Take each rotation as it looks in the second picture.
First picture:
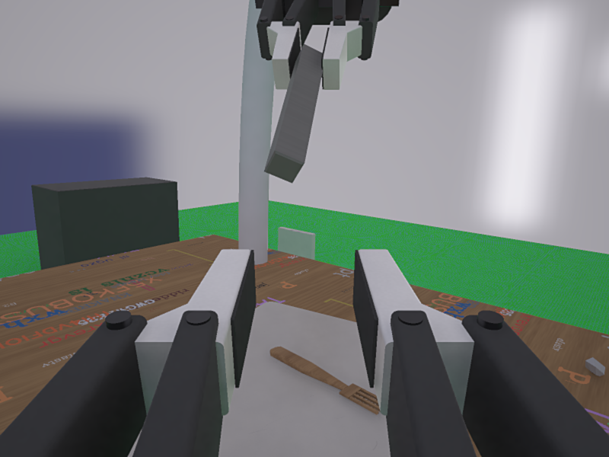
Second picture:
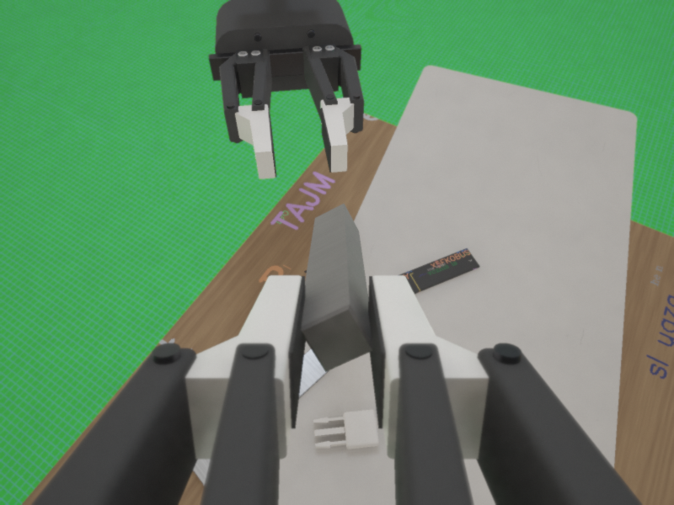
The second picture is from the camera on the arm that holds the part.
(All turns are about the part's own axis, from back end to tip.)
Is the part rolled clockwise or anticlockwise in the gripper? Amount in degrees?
27.8 degrees anticlockwise
